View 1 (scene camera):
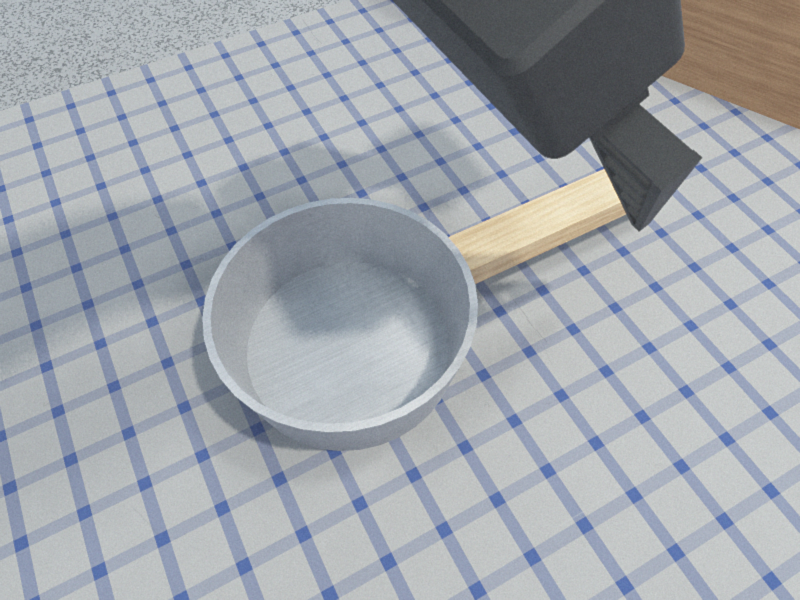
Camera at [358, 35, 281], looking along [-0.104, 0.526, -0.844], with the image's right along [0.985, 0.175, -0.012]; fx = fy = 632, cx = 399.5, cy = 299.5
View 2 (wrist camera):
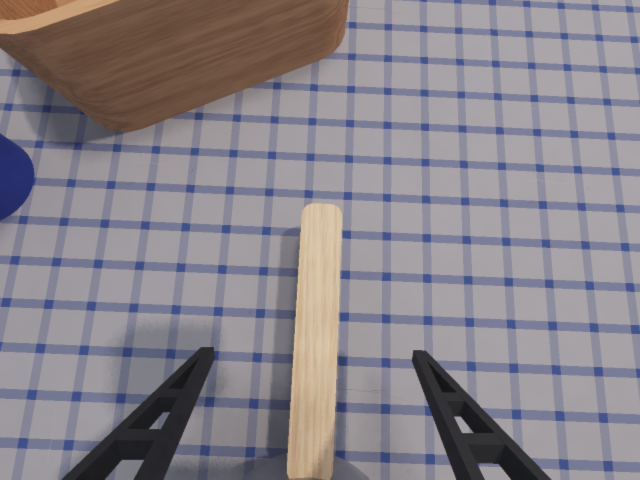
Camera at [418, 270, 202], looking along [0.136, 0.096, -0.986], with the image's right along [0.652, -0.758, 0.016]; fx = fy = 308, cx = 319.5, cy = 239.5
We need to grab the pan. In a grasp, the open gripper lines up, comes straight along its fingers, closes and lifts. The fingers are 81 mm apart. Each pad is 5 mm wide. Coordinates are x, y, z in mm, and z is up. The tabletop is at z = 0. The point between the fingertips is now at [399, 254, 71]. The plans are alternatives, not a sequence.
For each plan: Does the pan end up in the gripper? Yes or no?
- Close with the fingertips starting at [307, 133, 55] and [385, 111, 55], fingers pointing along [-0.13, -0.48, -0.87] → No
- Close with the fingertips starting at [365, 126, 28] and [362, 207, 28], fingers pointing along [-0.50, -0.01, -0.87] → No
